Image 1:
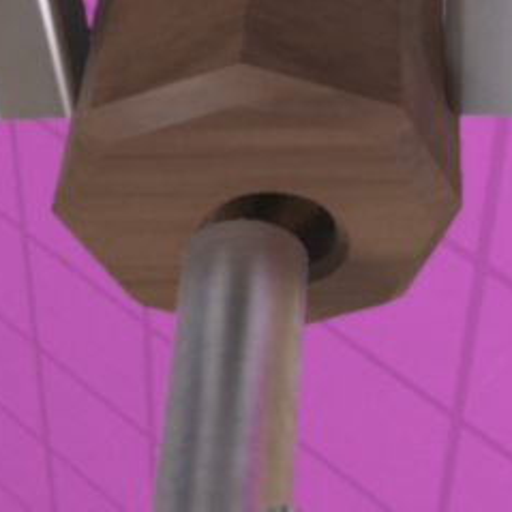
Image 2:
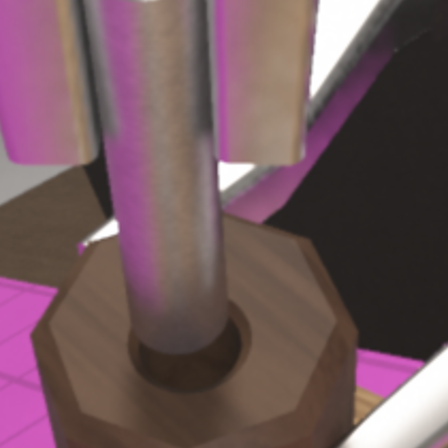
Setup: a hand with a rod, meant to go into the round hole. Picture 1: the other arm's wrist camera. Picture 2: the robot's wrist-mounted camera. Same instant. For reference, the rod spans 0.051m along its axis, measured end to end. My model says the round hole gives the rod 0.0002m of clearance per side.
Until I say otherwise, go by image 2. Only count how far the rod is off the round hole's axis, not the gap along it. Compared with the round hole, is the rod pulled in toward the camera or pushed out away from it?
Pushed out
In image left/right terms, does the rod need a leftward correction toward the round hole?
No
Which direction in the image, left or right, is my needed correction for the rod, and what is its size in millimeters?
Right, 0.8 mm
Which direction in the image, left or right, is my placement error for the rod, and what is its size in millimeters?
Left, 0.8 mm
